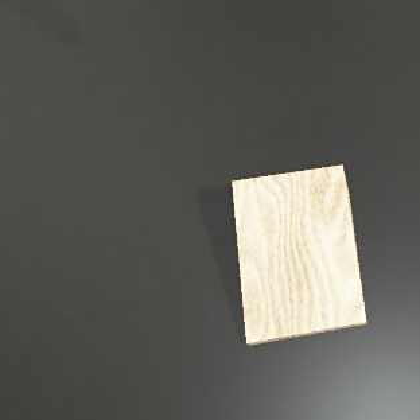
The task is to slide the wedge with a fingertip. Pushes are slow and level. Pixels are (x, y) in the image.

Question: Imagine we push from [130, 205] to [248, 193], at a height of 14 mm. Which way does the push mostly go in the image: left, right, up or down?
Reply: right

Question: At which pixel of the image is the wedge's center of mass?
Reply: [298, 237]

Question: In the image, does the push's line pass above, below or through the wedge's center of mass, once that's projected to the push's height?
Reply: Above it

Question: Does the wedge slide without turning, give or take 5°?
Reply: No.
